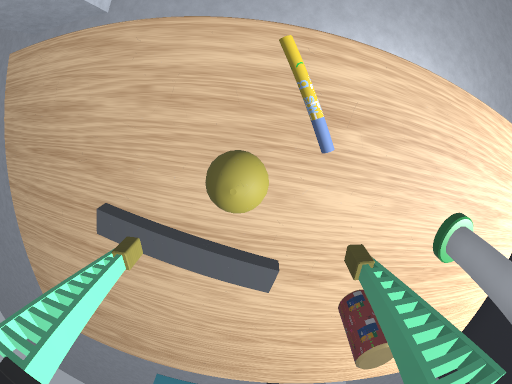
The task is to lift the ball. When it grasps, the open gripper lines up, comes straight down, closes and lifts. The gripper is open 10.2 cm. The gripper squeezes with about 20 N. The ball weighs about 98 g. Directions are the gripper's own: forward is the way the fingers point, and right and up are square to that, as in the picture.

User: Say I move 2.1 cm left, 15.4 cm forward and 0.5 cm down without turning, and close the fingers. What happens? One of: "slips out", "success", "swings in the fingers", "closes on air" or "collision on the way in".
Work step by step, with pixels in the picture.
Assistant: Open fingertips: (190, 176) and (281, 178)
Their height above the table: 2.7 cm
Way in: clear.
The fingers overlap it by 4.1 cm from their tips.
Width at the pads: 6.7 cm
Once gripped, the pads press on it head-on.
Weight: about 98 g
Center of mass: (237, 181), 0.3 cm horizontally from the middle of where it's gripped
The pads can hold that.
Answer: success

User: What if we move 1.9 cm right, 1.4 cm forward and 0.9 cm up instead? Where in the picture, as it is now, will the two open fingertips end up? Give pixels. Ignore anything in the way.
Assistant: (182, 220) and (372, 223)

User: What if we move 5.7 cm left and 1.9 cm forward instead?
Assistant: (86, 222) and (232, 233)
